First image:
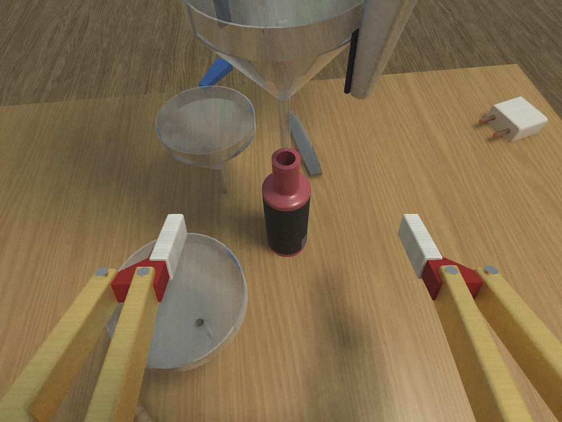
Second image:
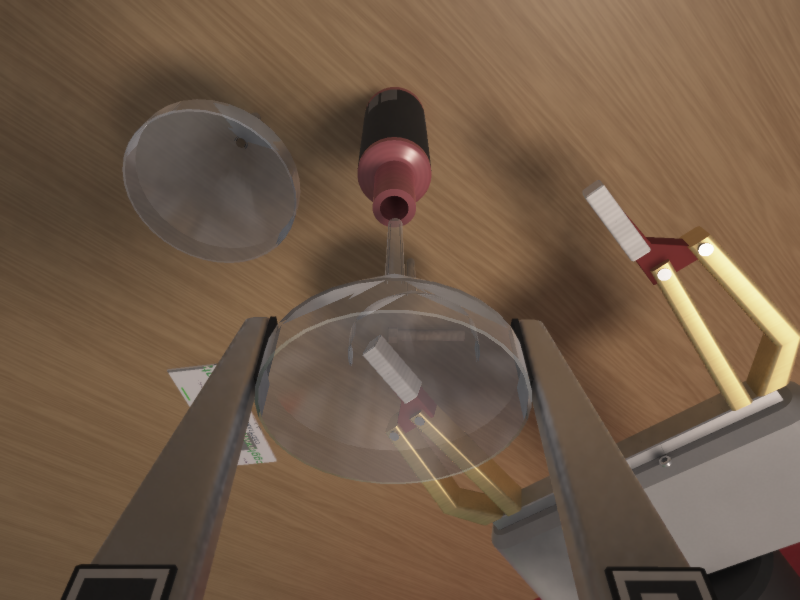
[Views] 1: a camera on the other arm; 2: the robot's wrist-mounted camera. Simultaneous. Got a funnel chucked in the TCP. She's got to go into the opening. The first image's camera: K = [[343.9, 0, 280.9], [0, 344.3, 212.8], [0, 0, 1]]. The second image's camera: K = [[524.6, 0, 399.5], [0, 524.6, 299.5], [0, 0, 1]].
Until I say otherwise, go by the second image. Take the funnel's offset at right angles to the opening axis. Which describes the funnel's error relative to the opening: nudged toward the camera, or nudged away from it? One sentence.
It's nudged away from the camera.

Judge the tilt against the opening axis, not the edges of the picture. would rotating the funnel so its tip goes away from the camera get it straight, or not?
yes
